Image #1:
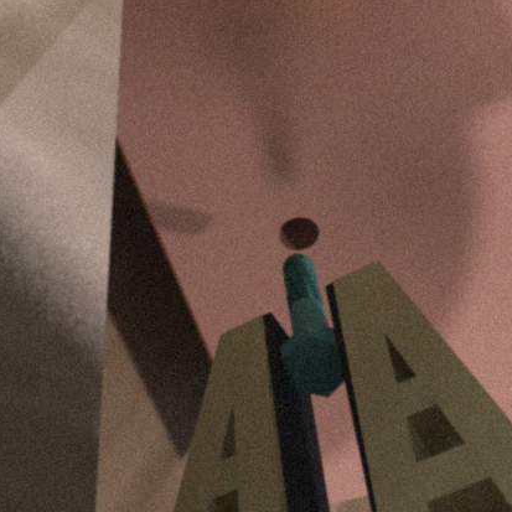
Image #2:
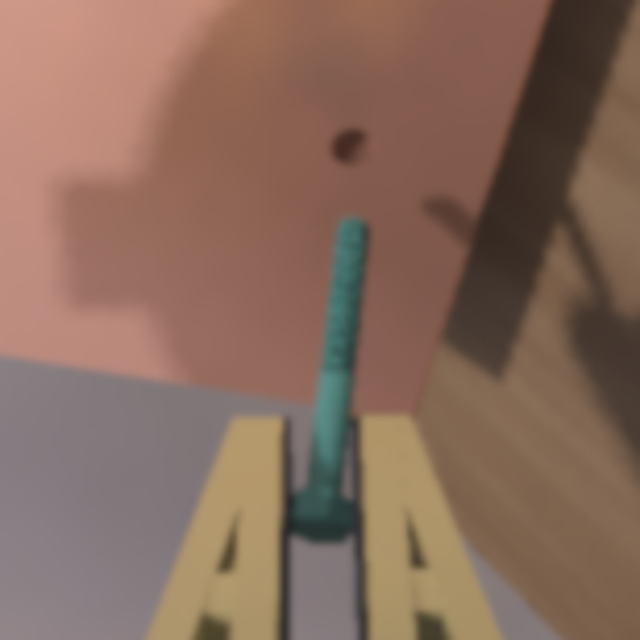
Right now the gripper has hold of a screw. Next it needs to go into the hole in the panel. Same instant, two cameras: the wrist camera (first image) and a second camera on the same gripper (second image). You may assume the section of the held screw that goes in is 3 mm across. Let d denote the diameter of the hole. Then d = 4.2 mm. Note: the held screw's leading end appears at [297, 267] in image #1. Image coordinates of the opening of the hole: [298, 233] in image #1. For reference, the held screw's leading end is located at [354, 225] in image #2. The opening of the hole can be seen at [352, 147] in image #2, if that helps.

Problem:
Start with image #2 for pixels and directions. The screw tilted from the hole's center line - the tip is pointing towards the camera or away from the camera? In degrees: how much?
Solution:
20° towards
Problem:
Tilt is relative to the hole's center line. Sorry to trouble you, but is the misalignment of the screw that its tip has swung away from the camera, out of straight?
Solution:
No
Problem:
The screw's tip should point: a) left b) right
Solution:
a
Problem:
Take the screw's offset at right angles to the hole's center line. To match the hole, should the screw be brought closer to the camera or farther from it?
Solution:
Closer
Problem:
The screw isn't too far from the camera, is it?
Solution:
Yes, it is.
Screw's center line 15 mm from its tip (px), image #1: [308, 319]
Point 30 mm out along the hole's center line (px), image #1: [340, 453]
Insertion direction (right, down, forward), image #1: [-0.02, -0.57, 0.82]
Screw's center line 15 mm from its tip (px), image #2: [335, 396]
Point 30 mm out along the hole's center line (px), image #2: [364, 407]
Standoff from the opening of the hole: 0.0081 m
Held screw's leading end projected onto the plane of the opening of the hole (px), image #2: [352, 166]
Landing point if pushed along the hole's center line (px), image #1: [289, 219]
